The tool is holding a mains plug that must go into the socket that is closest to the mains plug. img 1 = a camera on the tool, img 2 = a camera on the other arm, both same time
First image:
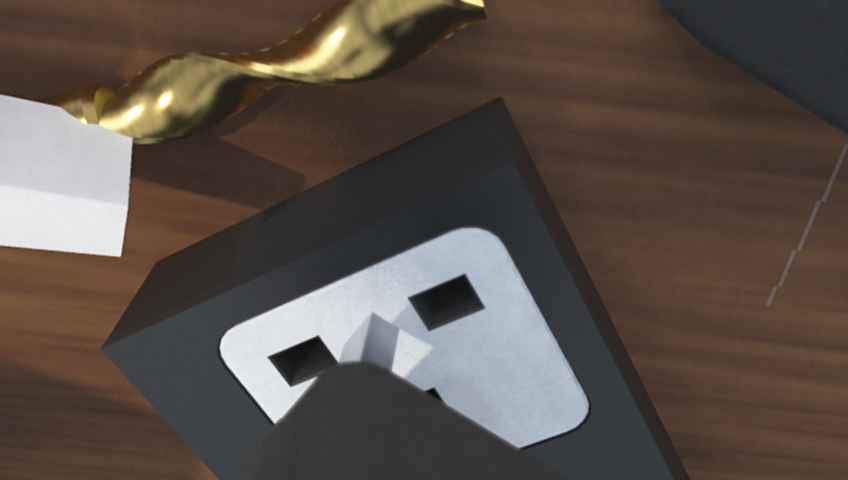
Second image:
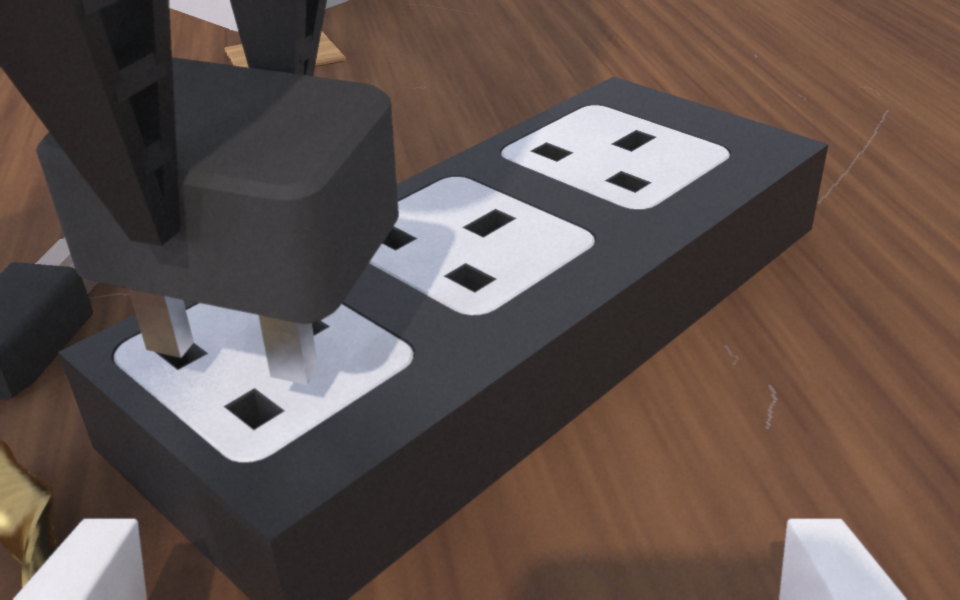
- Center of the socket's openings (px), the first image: [406, 382]
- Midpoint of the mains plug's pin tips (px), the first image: [385, 422]
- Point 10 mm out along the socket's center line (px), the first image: [403, 434]
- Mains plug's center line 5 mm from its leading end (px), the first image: [380, 451]
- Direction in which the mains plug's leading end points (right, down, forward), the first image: [0.09, -0.50, 0.86]
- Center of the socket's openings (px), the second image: [262, 352]
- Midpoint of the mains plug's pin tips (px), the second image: [259, 324]
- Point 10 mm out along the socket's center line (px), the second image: [252, 305]
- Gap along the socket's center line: 7.6 mm
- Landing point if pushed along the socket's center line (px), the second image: [266, 360]
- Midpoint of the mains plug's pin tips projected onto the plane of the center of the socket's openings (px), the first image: [389, 384]

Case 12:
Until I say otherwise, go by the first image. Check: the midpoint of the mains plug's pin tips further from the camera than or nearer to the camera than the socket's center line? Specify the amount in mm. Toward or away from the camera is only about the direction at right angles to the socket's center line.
0.6 mm further

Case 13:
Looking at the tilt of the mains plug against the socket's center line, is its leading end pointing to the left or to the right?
Right

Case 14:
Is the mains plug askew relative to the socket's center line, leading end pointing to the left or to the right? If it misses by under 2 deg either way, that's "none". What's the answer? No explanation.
Right

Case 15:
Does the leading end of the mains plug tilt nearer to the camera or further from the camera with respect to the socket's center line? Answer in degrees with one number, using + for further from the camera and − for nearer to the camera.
-1

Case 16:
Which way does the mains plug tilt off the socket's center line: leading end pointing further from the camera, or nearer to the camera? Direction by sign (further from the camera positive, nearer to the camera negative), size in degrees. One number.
-1

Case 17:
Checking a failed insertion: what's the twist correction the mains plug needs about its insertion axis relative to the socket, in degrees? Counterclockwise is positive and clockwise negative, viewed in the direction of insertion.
-27°

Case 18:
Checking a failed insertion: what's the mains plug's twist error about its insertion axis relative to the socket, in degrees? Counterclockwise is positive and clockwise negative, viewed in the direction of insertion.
27°

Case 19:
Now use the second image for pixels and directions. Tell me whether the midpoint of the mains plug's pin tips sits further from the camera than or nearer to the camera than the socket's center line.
Nearer

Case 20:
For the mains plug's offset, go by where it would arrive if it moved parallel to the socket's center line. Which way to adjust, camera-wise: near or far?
Far.
